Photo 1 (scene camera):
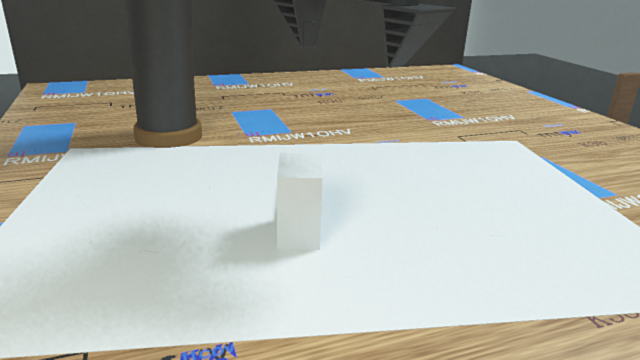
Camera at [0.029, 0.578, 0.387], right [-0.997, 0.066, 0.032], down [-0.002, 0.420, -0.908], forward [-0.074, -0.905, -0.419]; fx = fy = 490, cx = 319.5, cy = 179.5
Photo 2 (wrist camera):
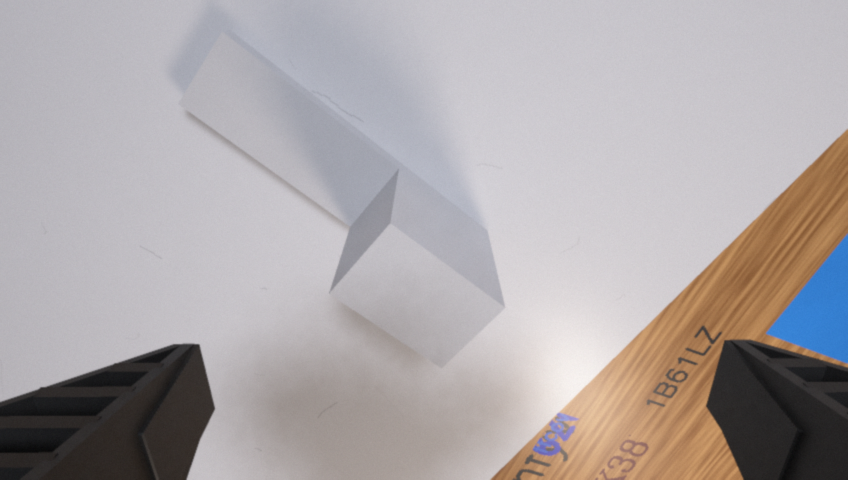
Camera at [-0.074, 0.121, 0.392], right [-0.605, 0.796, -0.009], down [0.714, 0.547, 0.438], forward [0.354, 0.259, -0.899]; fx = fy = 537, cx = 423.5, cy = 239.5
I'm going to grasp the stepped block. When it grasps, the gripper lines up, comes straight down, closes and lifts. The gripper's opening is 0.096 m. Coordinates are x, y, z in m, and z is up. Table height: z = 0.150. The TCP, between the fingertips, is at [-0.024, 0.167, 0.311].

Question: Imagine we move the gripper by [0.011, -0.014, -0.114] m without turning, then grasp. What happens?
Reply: It slips out as the fingers close.

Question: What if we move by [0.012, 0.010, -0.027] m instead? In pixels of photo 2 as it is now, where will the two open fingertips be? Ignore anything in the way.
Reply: [260, 353] and [647, 350]
